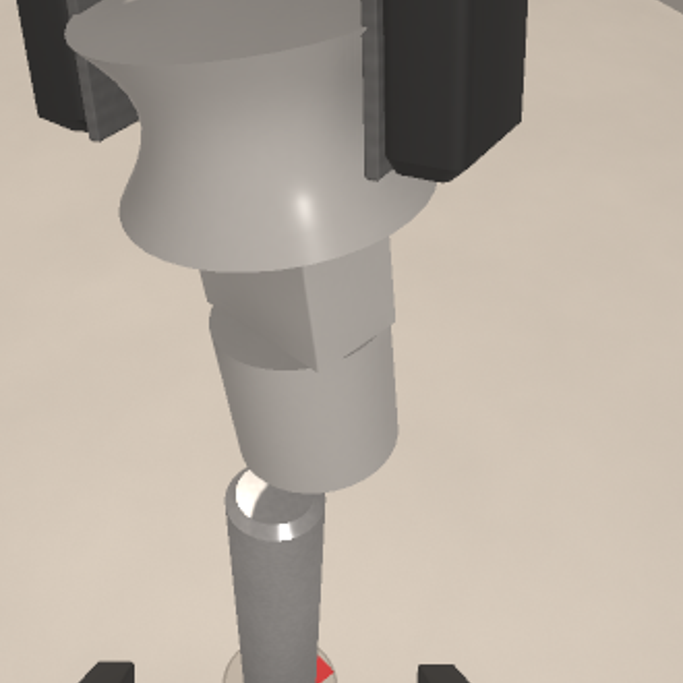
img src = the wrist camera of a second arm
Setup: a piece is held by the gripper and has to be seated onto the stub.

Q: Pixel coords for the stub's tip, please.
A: (275, 492)
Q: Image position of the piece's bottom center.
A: (318, 434)
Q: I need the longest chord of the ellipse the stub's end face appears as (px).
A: 79 px
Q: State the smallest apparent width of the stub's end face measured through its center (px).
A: 63 px
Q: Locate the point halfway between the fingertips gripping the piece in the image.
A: (267, 129)
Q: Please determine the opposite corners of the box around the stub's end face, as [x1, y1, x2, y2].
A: [235, 461, 314, 524]
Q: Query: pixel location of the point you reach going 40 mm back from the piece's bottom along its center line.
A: (262, 101)
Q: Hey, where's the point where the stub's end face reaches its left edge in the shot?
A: (235, 492)
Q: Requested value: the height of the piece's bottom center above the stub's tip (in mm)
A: 10.4 mm
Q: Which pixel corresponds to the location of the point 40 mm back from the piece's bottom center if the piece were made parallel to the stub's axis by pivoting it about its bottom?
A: (327, 112)
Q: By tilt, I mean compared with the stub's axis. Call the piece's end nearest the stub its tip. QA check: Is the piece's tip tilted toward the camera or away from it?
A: The tip is tilted 4° toward the camera.
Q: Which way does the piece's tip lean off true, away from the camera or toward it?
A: Toward
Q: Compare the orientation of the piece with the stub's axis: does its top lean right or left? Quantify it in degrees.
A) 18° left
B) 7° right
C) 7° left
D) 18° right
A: C
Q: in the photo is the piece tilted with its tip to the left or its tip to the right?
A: right
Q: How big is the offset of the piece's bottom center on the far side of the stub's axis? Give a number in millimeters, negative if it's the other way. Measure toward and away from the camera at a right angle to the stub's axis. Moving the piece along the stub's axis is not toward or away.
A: 0.2
